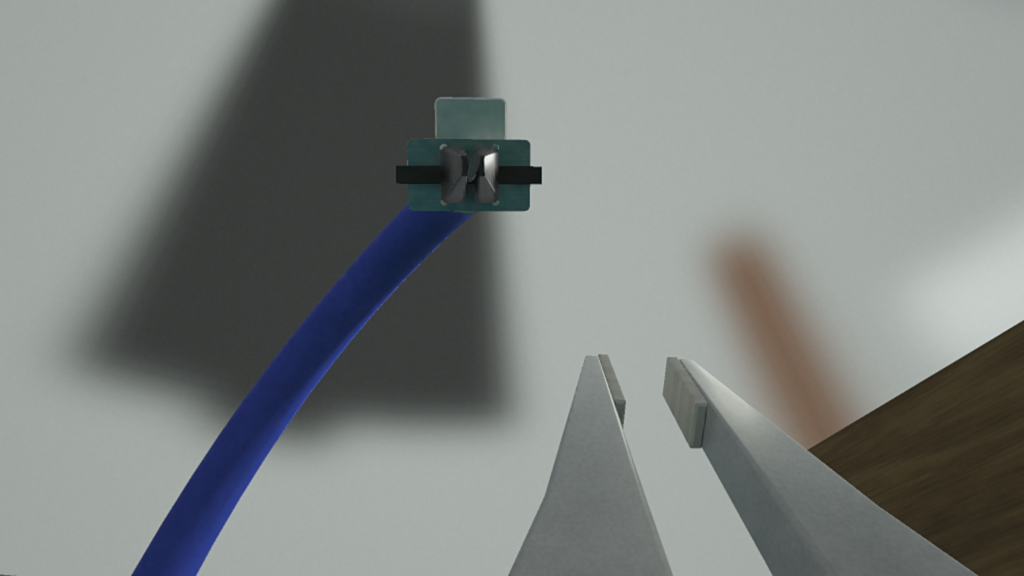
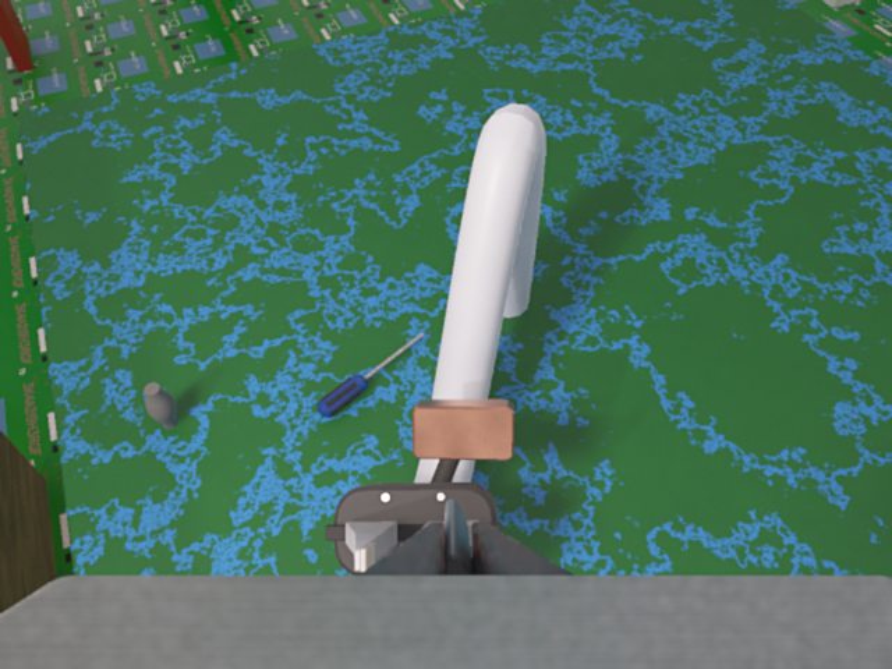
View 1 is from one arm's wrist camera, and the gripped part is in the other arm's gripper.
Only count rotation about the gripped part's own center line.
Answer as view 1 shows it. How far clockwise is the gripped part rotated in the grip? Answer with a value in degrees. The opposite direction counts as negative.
+16.2

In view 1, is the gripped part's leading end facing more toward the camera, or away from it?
Toward

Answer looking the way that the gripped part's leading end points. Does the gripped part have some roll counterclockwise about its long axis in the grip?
Yes

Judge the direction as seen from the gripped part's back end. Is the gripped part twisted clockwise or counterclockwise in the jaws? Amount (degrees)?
Counterclockwise, 16.2 degrees

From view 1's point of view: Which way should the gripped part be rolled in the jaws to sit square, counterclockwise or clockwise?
Counterclockwise
